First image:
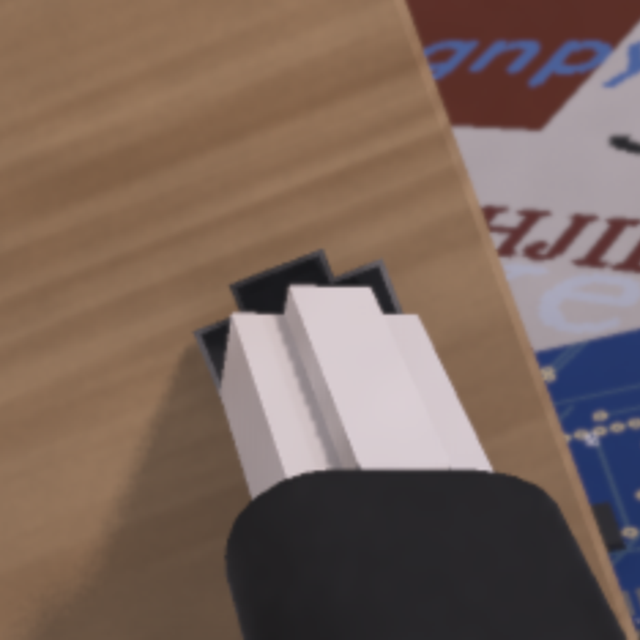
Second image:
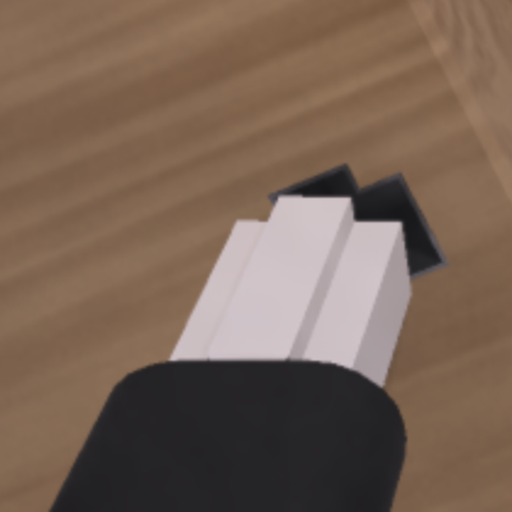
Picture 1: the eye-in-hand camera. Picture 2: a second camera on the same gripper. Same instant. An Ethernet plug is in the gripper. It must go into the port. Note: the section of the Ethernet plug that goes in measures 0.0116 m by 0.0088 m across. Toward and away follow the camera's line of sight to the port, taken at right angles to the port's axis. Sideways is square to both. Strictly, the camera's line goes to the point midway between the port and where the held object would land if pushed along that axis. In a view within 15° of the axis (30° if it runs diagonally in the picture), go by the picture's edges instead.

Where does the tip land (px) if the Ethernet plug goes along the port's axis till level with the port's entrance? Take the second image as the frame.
[338, 234]

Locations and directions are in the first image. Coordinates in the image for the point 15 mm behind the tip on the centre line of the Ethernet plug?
[389, 539]

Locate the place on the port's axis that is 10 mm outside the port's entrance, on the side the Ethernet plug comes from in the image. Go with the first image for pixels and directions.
[357, 429]

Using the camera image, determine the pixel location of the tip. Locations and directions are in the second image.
[326, 255]

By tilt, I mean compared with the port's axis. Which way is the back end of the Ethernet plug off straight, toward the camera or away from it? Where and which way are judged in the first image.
Away from the camera, by 11°.

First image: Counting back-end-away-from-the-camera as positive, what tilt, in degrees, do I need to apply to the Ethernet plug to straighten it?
-11 degrees

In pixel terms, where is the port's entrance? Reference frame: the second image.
[346, 250]

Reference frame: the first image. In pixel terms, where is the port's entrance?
[307, 346]

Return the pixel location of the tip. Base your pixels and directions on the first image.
[316, 351]

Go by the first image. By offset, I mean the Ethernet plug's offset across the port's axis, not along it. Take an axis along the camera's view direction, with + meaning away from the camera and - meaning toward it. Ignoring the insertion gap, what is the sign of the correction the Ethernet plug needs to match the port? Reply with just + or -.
+

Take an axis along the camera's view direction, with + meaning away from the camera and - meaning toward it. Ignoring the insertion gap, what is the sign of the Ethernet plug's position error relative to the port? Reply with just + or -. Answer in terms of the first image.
-

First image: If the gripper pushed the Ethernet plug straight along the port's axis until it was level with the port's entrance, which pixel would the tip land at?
[302, 328]

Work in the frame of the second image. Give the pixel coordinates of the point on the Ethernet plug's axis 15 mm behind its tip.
[260, 422]

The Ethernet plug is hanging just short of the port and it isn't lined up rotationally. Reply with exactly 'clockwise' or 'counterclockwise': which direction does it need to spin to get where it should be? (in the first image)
counterclockwise

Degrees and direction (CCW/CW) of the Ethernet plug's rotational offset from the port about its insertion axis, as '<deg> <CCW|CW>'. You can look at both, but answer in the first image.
23 CW

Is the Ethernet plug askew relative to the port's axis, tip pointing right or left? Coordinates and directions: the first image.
right

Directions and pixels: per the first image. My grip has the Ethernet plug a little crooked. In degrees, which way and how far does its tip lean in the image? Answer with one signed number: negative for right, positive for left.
-7°
